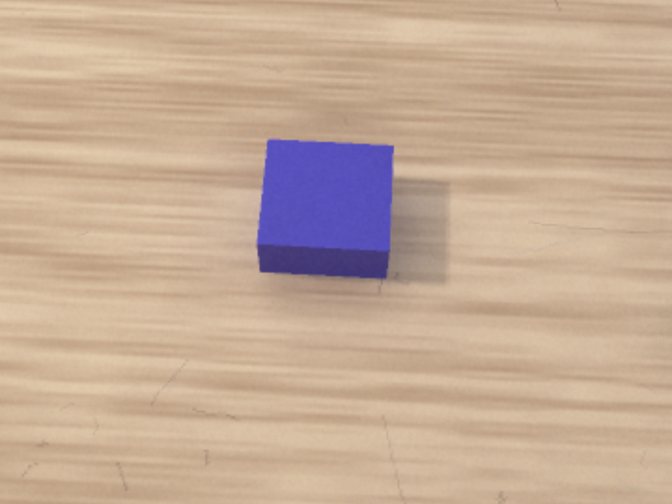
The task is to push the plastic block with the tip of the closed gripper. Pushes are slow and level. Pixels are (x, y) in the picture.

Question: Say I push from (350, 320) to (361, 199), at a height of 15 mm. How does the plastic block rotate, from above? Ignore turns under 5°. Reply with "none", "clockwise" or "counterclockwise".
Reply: counterclockwise
